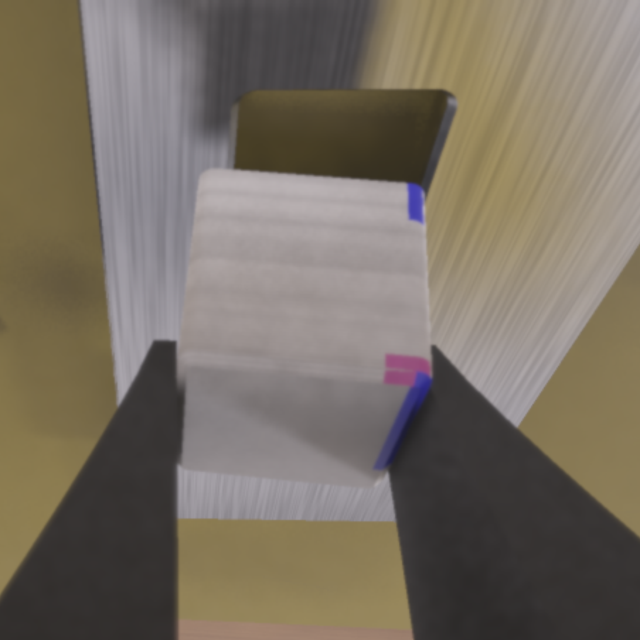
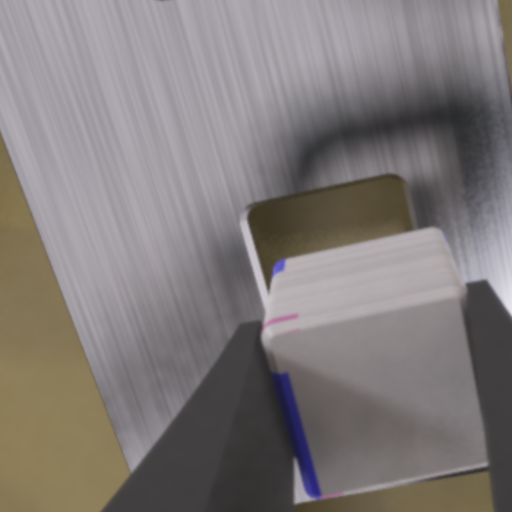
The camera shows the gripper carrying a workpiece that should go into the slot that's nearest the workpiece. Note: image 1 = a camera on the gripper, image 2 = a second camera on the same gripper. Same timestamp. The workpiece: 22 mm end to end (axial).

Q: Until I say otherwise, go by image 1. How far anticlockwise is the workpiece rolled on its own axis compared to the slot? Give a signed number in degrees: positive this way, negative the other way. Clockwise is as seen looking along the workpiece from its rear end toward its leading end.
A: -1
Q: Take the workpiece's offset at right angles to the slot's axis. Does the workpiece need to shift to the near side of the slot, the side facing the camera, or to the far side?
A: far
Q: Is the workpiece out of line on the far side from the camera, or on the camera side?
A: On the camera side, 3.9 mm.
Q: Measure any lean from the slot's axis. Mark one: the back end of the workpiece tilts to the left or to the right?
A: left
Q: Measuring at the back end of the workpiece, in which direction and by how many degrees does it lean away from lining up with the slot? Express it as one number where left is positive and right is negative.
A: +5°
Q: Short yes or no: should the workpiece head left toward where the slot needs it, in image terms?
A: No
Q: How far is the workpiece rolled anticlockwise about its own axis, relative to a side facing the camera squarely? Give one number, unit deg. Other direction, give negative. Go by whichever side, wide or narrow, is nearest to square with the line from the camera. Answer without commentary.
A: -6
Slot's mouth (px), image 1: (330, 173)
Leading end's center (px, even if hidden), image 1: (297, 243)
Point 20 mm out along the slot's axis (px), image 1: (344, 317)
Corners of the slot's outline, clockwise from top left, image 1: (240, 96), (453, 95), (406, 238), (228, 237)
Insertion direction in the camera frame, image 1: [0.03, -0.87, 0.50]
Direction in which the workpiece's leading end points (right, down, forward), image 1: [0.12, -0.86, 0.49]
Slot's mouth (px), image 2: (340, 269)
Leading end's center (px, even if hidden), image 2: (374, 320)
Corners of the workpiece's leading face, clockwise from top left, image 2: (280, 265), (435, 231), (463, 372), (317, 403)
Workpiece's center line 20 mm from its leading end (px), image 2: (381, 391)
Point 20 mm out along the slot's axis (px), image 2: (325, 327)
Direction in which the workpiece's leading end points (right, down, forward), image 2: [-0.02, -0.38, 0.92]
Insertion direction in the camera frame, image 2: [0.07, -0.40, 0.91]
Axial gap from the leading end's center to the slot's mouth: 13.0 mm
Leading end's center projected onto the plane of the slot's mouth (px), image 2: (378, 283)
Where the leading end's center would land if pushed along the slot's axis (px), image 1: (291, 152)
